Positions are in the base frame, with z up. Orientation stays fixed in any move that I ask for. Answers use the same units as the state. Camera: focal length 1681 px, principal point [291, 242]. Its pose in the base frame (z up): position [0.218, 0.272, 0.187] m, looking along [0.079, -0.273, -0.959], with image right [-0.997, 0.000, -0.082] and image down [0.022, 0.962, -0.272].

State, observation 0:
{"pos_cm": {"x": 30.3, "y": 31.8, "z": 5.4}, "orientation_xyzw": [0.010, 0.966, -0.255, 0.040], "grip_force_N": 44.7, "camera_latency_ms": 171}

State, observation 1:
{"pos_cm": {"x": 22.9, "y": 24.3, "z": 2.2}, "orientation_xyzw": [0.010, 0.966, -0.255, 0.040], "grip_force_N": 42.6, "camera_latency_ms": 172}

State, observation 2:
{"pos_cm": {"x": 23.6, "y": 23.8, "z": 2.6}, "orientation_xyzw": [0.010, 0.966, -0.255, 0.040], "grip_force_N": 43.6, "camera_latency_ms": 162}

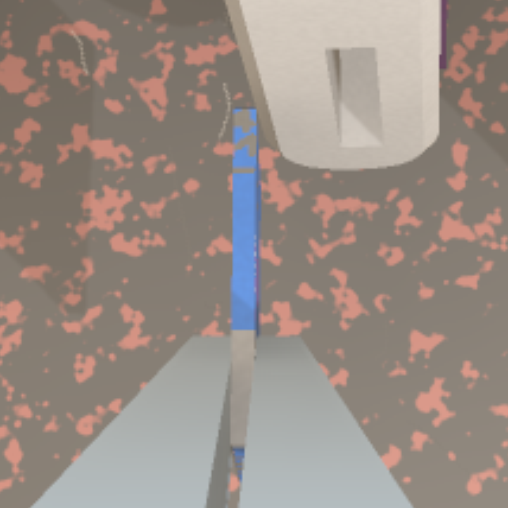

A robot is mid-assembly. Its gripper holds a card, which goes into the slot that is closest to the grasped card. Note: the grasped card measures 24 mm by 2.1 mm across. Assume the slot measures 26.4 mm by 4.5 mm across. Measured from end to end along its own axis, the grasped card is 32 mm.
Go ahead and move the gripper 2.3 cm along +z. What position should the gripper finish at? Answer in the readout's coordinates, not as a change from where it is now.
{"x": 23.6, "y": 23.8, "z": 4.9}
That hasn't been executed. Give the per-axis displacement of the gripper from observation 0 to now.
{"x": -6.7, "y": -8.0, "z": -2.8}
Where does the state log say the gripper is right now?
{"x": 23.6, "y": 23.8, "z": 2.6}
